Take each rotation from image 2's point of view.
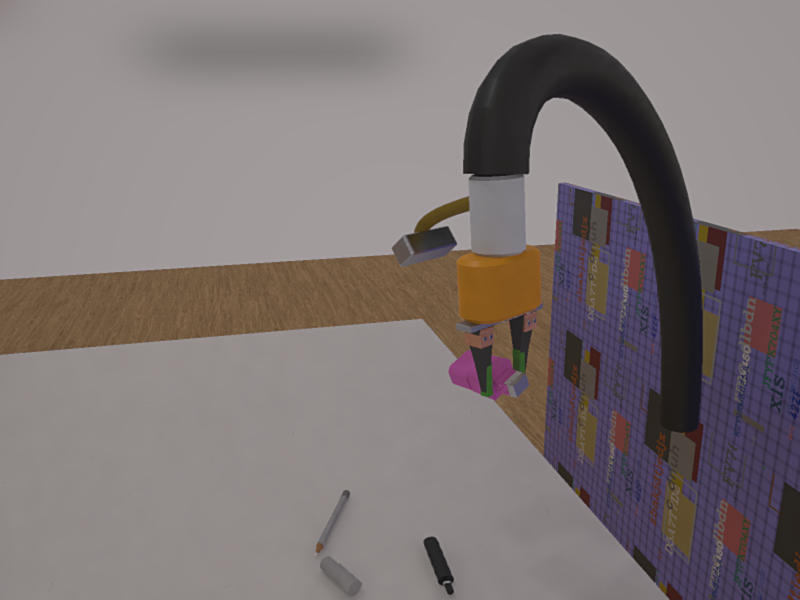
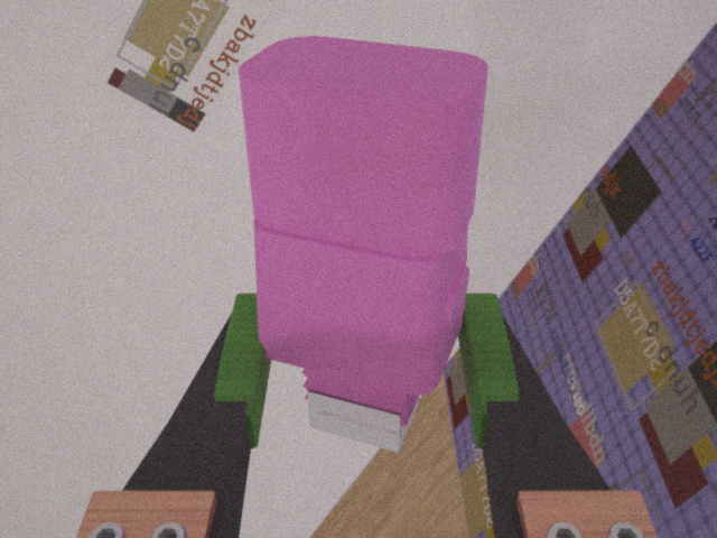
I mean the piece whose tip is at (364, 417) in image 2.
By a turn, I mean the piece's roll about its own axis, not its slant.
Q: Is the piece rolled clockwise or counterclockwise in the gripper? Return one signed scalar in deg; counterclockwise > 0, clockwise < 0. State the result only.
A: -20
